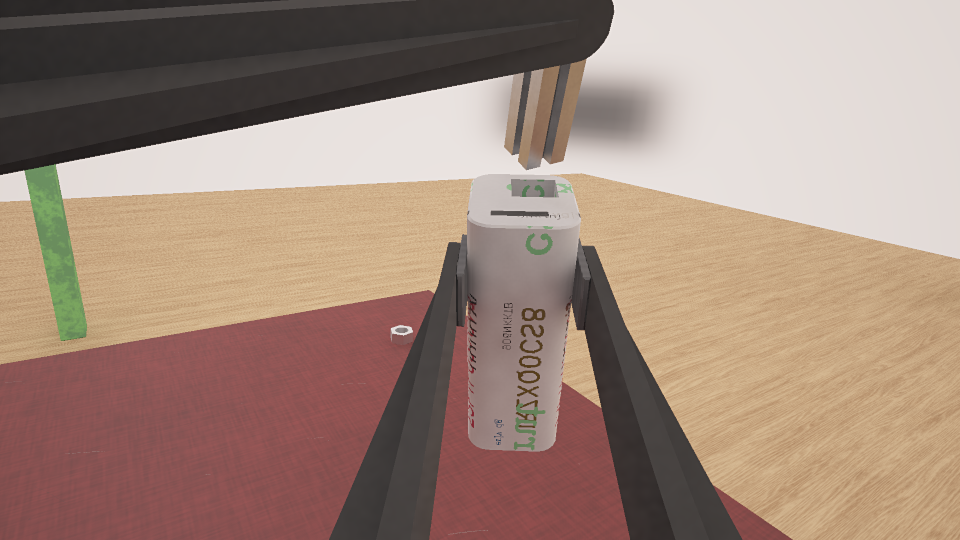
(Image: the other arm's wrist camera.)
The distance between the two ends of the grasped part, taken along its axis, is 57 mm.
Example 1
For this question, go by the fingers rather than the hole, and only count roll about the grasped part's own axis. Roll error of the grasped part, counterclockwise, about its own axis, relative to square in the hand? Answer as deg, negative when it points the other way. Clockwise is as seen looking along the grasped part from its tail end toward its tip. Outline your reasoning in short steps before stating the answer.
Across its tip, its midline runs from (514, 158) to (551, 149)
Square in the fingers, that would run from (514, 158) to (551, 149)
So it's rolled about 0°
Answer: 0
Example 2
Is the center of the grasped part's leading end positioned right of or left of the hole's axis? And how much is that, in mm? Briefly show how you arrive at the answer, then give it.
Tip at (533, 154), hole at (534, 187)
Gap along the axis ≈ 6.3 mm
Pushed straight in, it lands at (531, 179)
Its miss has a component of 2.8 px left
Scale that way ≈ 4.33 px/mm
Offset = 2.8 / 4.33 = 0.6 mm
Answer: Left, 0.6 mm
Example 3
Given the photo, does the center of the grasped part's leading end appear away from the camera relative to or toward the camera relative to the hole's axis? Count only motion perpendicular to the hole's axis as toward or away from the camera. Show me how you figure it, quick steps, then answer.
Tip at (533, 154), hole at (534, 187)
Gap along the axis ≈ 6.3 mm
Pushed straight in, it lands at (531, 179)
Its miss has a component of 7.9 px away from the camera
Scale that way ≈ 1.62 px/mm
Offset = 7.9 / 1.62 = 4.9 mm
Answer: Away
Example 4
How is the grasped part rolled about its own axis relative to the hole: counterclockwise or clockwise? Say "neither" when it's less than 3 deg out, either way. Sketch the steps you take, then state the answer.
Across its tip, its midline runs from (514, 158) to (551, 149)
Matched to the hole, that would run from (511, 152) to (555, 156)
So it's rolled about 31° counterclockwise
Answer: Counterclockwise
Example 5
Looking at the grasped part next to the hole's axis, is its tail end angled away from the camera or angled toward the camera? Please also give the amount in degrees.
Toward, 13 deg
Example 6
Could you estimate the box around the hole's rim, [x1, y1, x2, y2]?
[511, 179, 559, 197]
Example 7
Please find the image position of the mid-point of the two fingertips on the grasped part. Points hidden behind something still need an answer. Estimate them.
(581, 4)
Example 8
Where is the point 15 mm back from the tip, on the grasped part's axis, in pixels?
(544, 92)
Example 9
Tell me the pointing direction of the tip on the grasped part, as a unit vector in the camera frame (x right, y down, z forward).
[-0.08, 0.71, 0.70]
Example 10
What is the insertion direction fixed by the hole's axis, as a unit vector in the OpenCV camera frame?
[-0.01, 0.86, 0.52]
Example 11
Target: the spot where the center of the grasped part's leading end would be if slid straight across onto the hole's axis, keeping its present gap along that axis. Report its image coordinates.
(535, 161)
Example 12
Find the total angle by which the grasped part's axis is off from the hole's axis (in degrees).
15 deg
